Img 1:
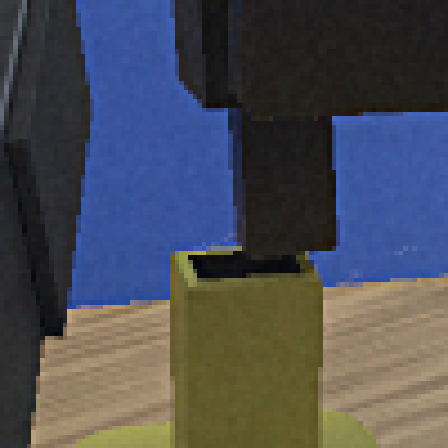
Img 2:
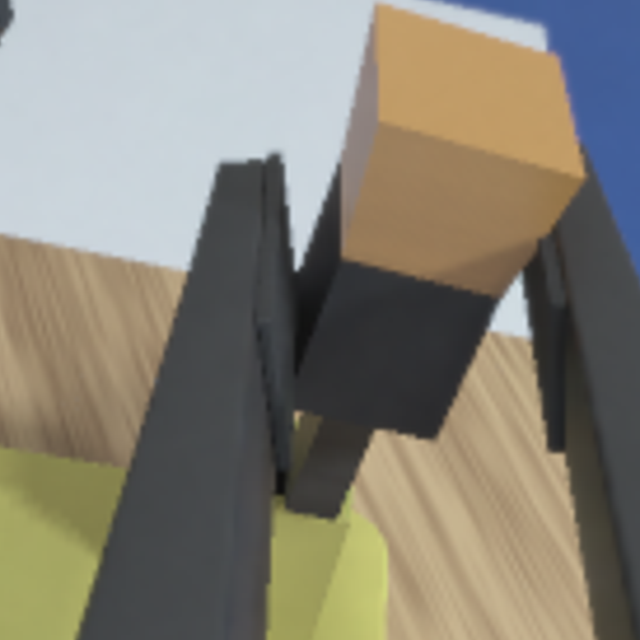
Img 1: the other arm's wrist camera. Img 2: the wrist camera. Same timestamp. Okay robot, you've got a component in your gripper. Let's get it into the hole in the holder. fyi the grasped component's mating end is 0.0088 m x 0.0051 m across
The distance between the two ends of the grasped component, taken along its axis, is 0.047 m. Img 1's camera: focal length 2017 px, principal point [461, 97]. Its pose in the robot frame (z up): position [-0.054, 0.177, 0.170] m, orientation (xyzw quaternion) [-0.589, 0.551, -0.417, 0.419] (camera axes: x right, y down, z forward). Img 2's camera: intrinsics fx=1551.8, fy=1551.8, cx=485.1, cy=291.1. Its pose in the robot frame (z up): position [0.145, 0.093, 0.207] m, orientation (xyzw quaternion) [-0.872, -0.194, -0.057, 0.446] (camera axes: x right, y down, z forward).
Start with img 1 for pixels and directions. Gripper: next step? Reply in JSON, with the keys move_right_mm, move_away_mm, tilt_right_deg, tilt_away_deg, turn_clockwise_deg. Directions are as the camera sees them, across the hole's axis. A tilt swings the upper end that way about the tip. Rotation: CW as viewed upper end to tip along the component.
{"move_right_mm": -4.0, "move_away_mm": -1.0, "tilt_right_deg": 3, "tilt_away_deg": -4, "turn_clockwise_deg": 2}
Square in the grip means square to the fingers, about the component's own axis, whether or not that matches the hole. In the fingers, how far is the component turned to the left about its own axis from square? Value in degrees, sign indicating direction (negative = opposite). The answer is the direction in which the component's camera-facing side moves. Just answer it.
0
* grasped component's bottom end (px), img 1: [287, 247]
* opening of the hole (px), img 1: [244, 263]
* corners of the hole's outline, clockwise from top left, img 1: [187, 255], [289, 247], [303, 272], [198, 280]
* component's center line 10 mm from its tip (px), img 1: [281, 146]
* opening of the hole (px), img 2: [308, 464]
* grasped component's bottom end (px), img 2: [310, 485]
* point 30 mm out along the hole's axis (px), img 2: [377, 231]
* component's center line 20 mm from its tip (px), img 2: [373, 332]
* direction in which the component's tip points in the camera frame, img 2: [-0.35, 0.76, 0.55]
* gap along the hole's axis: 1.2 mm
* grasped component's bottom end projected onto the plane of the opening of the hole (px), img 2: [307, 494]
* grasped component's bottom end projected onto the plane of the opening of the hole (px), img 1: [287, 259]
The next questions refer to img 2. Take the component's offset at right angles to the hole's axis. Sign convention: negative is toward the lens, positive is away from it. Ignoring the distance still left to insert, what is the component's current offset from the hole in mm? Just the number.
-4.1
